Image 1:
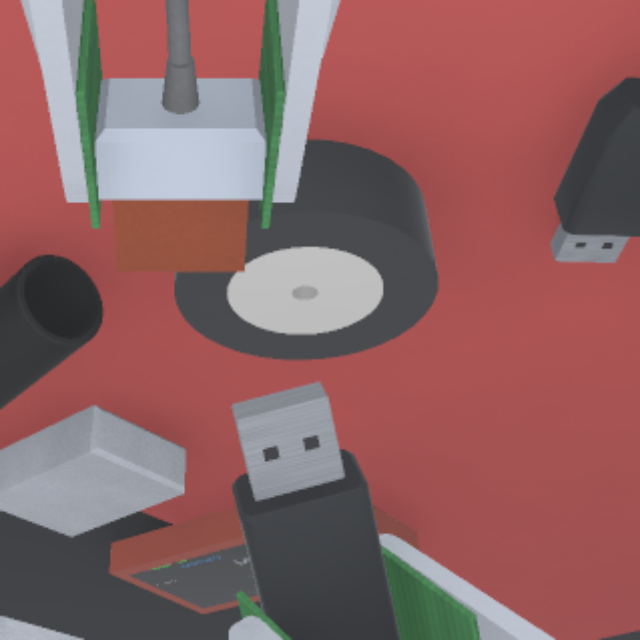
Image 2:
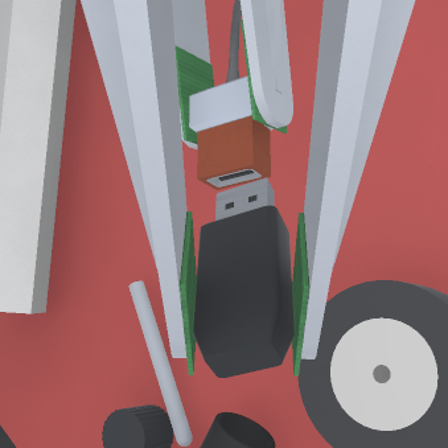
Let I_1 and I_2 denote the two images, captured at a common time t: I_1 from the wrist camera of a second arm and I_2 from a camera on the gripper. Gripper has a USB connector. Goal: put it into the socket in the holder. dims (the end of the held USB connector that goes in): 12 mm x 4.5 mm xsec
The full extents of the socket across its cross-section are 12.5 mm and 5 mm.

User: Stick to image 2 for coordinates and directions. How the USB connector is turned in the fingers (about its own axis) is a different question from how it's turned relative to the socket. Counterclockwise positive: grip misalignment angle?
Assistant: +23°
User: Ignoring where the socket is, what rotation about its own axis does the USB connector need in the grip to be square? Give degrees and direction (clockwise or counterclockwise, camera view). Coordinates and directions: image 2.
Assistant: 23° clockwise
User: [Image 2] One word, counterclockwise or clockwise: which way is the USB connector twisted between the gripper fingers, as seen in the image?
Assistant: counterclockwise
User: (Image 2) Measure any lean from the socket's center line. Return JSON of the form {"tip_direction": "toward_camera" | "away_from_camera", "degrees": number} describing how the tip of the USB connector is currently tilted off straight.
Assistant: {"tip_direction": "away_from_camera", "degrees": 28}
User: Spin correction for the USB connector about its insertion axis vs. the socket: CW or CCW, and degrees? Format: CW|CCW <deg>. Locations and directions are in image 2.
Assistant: CCW 9
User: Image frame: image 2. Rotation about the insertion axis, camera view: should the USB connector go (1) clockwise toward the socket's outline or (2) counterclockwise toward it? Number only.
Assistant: 2
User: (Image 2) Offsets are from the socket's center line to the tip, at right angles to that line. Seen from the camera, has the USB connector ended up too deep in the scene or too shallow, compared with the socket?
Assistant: Too shallow
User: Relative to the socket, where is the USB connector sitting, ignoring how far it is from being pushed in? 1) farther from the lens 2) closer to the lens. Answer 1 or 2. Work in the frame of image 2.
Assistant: 2
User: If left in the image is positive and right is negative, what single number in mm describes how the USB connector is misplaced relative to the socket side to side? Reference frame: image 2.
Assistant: -2.6 mm
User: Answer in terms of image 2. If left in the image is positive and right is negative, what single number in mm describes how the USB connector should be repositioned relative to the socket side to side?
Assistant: +2.6 mm
